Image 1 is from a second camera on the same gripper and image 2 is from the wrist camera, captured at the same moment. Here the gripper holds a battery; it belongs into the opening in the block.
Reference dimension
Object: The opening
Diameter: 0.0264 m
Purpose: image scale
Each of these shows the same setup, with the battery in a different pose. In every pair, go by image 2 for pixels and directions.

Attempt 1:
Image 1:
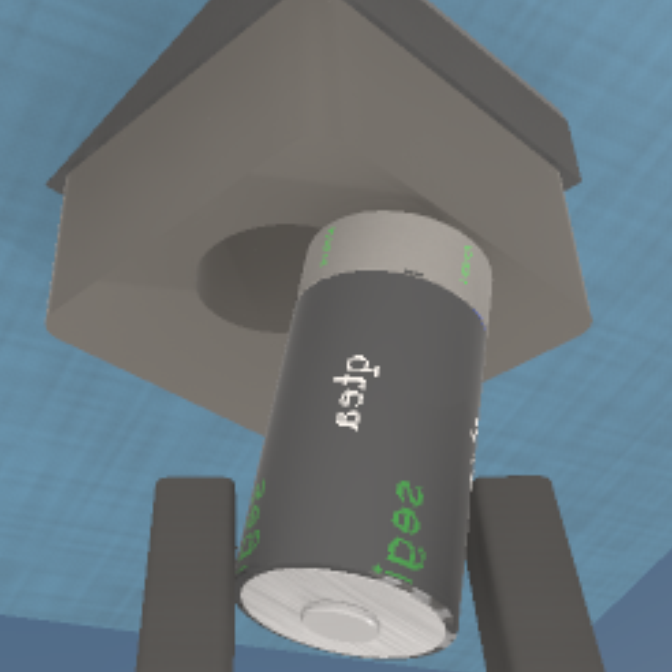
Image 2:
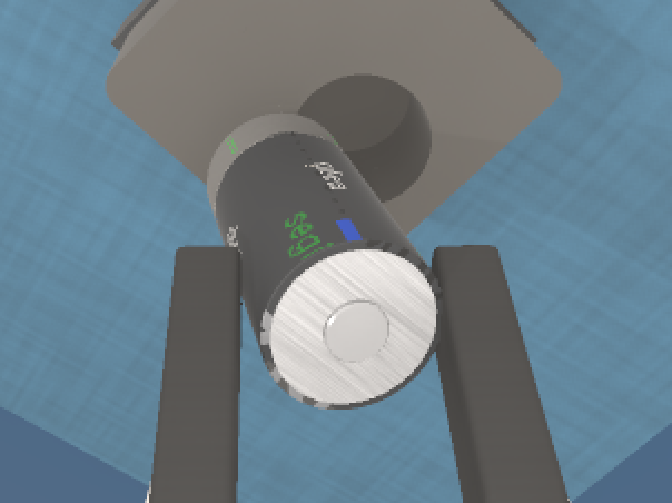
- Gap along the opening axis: 2.5 mm

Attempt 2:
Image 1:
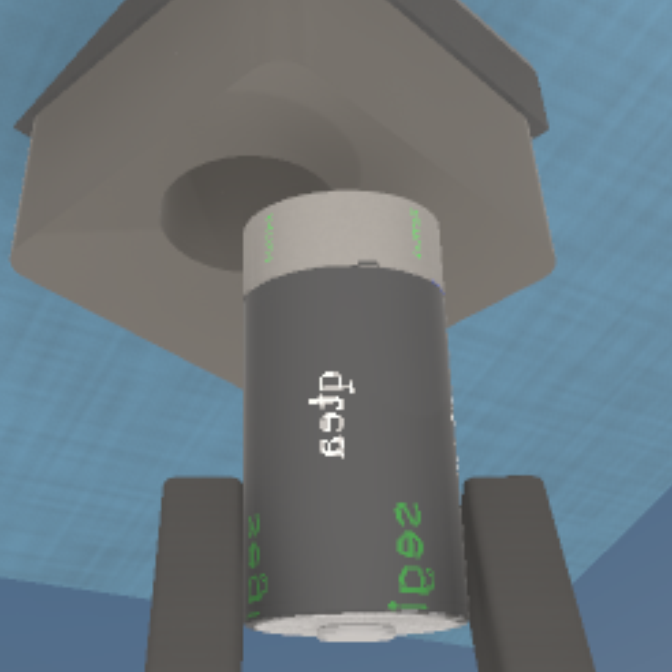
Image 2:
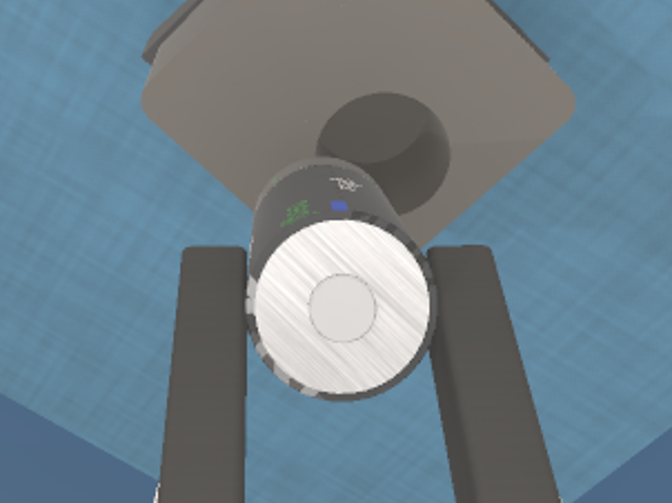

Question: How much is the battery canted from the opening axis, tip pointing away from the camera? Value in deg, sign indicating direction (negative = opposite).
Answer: 15
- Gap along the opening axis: 10.4 mm

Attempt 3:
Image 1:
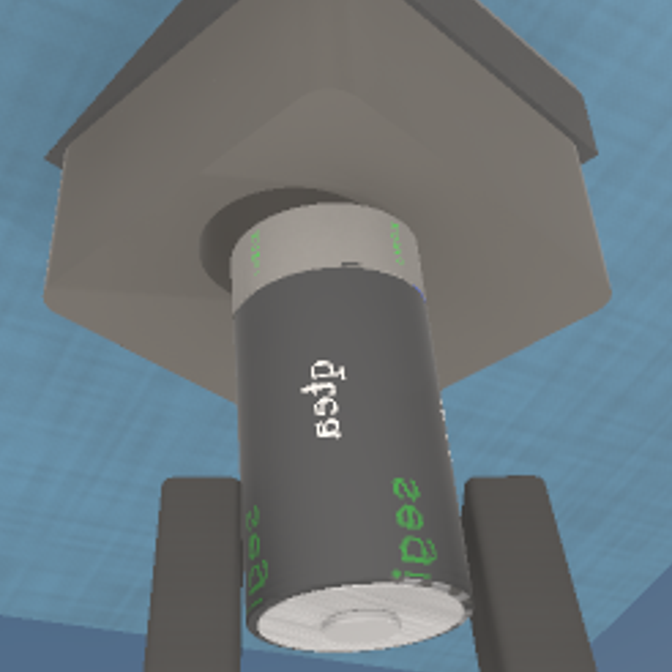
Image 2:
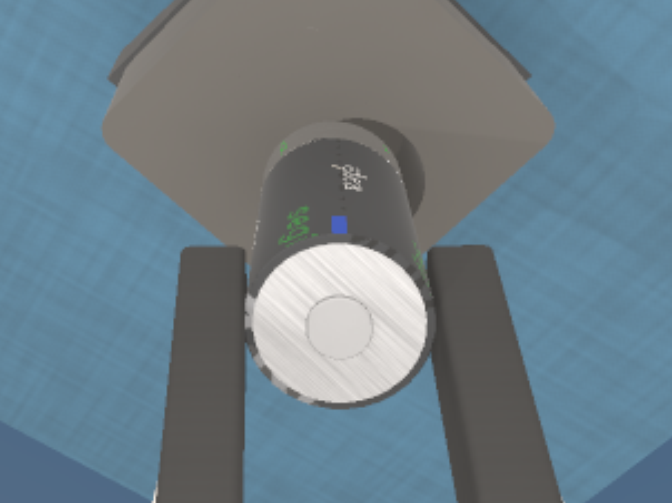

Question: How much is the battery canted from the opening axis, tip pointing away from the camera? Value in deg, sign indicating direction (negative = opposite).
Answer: 5
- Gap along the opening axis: 1.2 mm

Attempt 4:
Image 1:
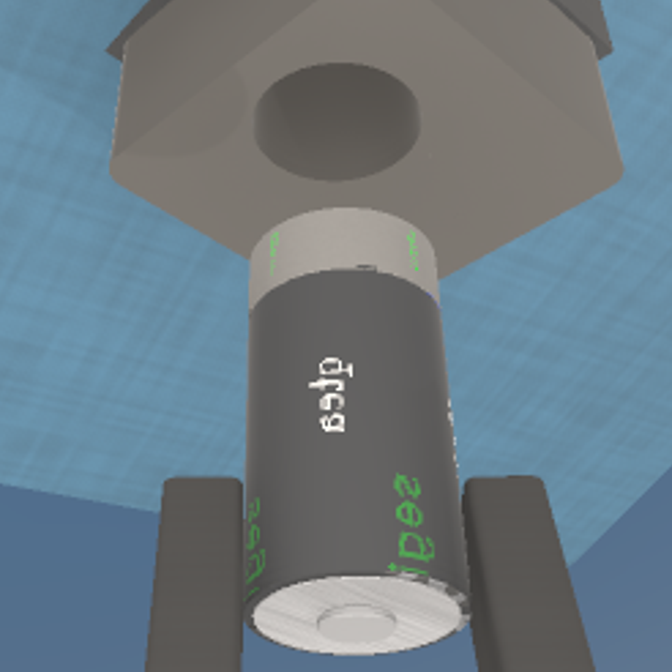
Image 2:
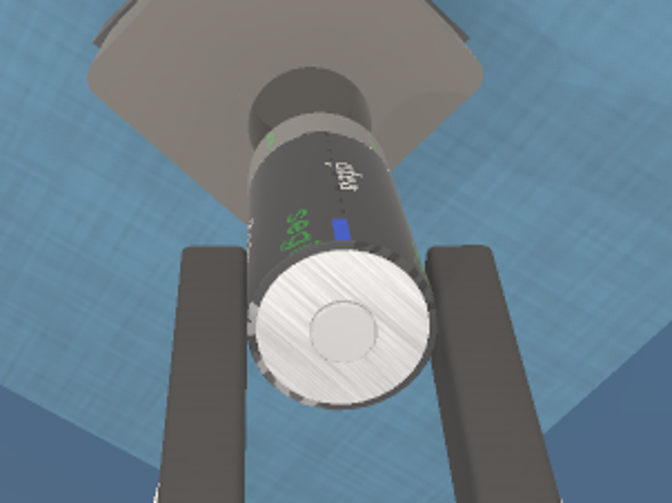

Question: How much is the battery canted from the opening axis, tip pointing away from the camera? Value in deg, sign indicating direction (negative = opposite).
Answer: 0
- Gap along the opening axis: 27.1 mm

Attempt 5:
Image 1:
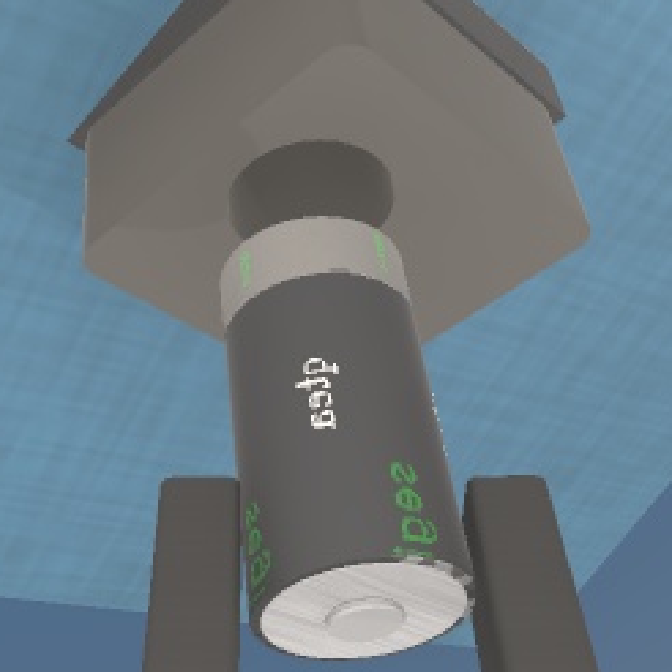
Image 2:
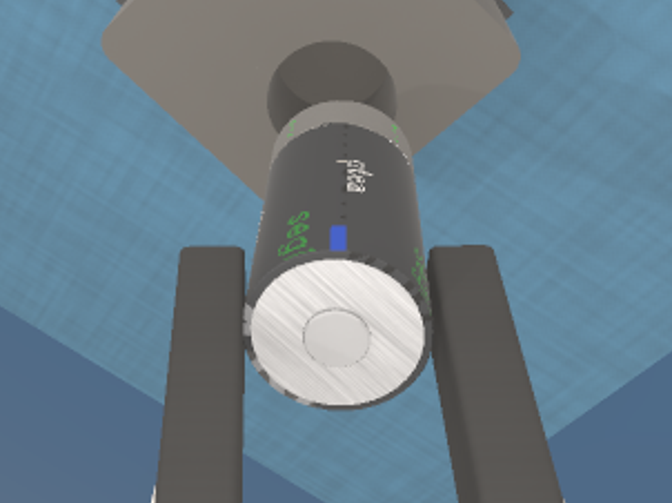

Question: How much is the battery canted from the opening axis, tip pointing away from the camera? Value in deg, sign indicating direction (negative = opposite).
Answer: 0
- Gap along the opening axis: 18.9 mm
